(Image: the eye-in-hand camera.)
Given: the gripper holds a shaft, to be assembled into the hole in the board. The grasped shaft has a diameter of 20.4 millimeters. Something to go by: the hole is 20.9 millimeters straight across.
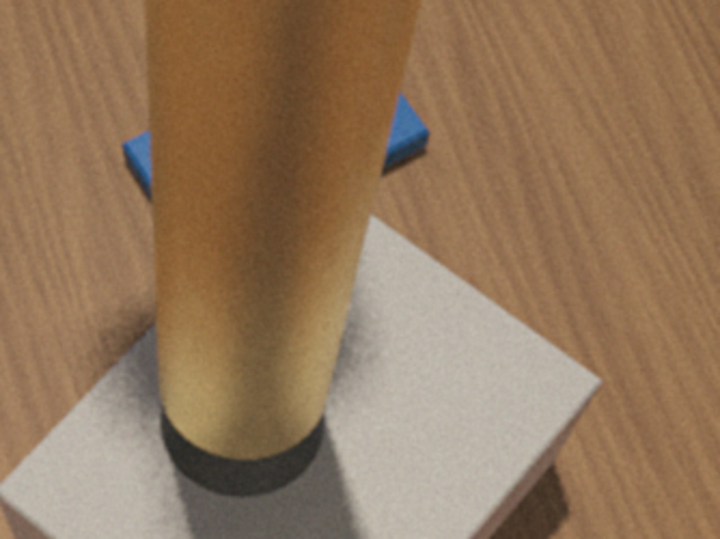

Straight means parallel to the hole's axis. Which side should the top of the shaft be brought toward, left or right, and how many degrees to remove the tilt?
Left, 2°
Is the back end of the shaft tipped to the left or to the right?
right
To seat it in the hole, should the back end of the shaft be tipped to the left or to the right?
left
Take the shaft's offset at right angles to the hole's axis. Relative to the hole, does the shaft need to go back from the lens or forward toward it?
Forward toward the lens, 1.2 mm.
